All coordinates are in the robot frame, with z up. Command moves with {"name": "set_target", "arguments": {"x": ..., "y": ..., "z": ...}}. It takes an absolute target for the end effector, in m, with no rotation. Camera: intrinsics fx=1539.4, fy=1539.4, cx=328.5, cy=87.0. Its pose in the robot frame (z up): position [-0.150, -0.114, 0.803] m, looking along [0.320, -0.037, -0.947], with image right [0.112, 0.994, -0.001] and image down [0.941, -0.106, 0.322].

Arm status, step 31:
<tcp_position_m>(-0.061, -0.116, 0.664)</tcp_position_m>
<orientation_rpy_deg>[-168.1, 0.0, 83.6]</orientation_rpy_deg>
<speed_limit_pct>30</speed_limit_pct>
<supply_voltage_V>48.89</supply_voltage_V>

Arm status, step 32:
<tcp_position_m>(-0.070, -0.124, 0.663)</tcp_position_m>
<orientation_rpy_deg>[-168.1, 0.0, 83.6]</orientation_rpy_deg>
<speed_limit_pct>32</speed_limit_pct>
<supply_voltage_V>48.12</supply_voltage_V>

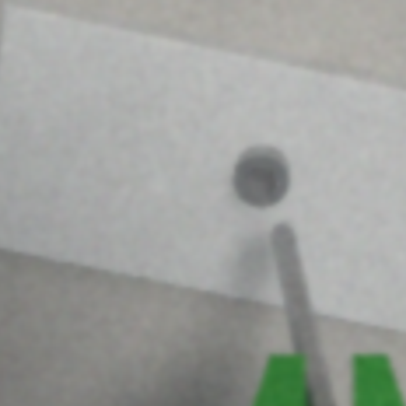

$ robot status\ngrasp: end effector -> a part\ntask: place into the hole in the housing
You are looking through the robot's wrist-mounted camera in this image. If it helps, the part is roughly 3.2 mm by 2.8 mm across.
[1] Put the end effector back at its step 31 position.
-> {"name": "set_target", "arguments": {"x": -0.061, "y": -0.116, "z": 0.664}}
